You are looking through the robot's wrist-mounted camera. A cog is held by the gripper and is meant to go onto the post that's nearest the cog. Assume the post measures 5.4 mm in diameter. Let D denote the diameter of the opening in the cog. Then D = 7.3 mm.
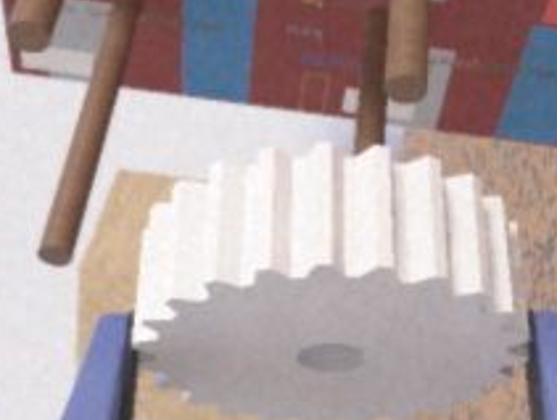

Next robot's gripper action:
Tilt the cog's rear end 5° left and 7° closer to the camera, pivoting on its leading end. Move the cog 7 mm right. Then slide it straight on.
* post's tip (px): (405, 89)
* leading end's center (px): (331, 248)
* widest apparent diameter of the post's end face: 43 px
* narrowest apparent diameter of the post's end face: 30 px
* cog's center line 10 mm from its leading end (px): (331, 332)

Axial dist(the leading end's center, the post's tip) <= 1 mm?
no
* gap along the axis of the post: 25 mm
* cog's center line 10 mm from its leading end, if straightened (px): (323, 326)
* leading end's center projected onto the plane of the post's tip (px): (348, 82)
